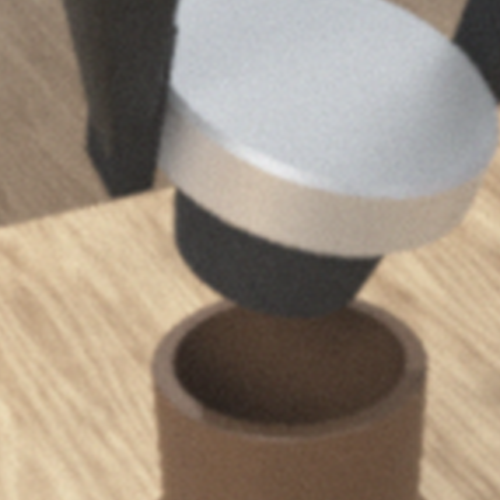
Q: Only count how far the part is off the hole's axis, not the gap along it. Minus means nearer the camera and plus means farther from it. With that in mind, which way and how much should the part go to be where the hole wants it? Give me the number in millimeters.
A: -5.4 mm
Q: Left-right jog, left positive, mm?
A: -2.4 mm
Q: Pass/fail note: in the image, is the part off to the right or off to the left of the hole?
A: Off to the left
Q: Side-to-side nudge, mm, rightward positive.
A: 2.4 mm
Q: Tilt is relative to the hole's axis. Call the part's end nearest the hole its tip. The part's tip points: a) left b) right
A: a
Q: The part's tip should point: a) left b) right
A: b
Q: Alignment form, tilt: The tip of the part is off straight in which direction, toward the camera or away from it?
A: The tip is off straight by 11° away from the camera.
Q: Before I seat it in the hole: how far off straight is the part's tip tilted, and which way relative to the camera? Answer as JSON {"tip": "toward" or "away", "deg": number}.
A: {"tip": "away", "deg": 11}
